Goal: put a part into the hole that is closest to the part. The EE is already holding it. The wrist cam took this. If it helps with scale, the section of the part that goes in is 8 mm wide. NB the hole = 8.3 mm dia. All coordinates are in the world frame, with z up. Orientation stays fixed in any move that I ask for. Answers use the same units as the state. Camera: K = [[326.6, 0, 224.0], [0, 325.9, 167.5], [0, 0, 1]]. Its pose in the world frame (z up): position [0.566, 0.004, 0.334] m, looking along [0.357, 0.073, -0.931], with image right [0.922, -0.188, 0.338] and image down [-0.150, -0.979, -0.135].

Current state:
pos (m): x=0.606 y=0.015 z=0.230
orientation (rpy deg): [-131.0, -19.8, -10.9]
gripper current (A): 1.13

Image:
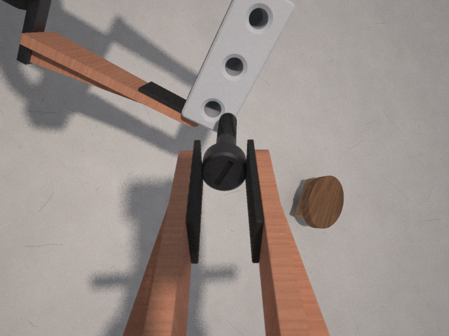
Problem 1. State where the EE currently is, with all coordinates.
x=0.606 y=0.015 z=0.230
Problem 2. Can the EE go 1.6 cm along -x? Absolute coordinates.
x=0.590 y=0.015 z=0.230
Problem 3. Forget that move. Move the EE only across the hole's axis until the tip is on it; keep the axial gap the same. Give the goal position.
x=0.599 y=0.017 z=0.228
